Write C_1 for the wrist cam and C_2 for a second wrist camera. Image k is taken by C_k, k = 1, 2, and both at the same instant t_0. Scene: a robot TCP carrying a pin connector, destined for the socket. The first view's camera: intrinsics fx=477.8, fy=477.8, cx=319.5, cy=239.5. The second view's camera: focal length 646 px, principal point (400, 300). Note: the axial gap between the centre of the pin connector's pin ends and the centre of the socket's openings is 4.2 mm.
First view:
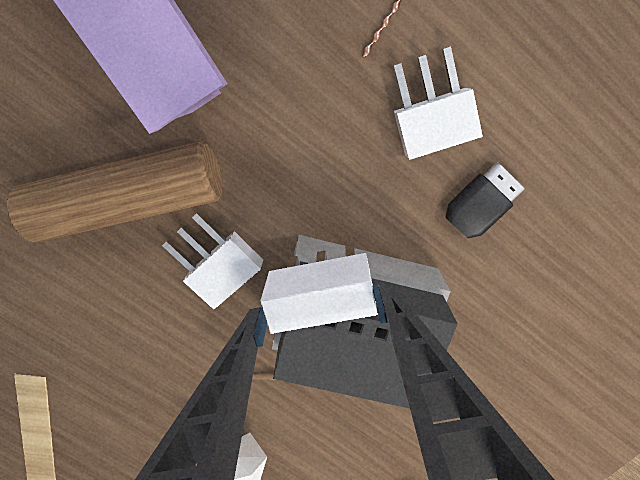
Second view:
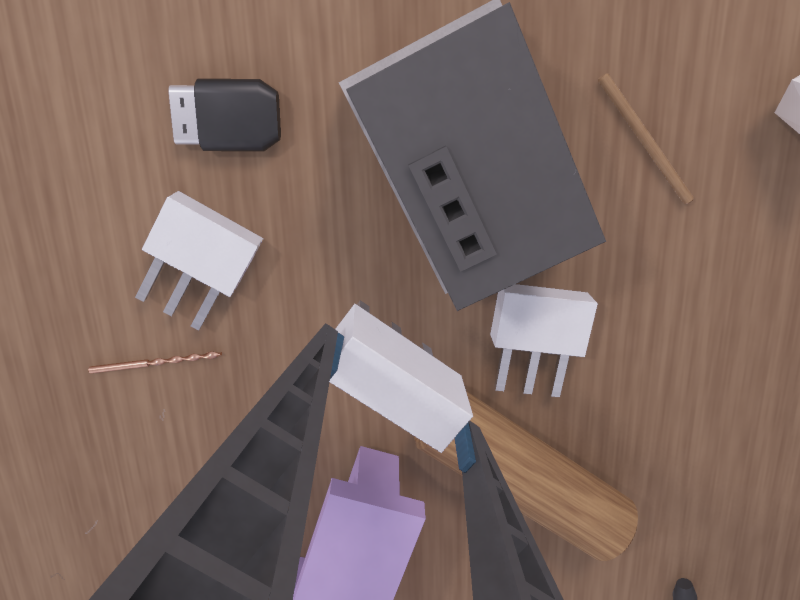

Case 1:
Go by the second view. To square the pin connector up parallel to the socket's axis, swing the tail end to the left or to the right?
Left
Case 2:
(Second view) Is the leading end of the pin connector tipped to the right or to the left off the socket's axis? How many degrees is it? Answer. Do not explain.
Left, 2°
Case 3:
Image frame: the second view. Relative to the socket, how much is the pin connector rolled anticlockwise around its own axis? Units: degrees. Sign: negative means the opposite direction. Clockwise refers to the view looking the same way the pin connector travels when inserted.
+27
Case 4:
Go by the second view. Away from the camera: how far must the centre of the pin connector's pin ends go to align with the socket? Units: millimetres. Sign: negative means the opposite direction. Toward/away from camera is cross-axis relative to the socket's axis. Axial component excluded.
-32.7
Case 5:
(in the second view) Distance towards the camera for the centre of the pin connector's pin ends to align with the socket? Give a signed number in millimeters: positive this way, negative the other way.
+32.7
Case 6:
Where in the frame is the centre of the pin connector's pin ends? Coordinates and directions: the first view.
(322, 254)
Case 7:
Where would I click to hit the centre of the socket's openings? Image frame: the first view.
(355, 328)
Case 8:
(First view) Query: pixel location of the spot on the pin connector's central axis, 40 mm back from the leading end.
(319, 301)
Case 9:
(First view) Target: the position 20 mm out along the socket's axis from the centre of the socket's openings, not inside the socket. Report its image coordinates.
(358, 353)
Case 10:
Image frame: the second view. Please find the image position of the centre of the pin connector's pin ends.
(392, 329)
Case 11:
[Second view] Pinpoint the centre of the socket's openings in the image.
(453, 211)
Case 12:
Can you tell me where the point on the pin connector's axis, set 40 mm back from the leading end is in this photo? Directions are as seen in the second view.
(397, 388)
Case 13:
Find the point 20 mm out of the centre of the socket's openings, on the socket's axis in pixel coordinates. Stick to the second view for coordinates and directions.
(460, 226)
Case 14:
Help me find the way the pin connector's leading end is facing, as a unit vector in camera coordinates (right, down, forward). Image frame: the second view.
[-0.04, -0.33, 0.94]
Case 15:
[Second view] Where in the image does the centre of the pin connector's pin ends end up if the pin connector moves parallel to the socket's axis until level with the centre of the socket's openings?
(392, 323)
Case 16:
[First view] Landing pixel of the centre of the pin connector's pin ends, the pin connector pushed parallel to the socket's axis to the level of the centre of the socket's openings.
(322, 251)
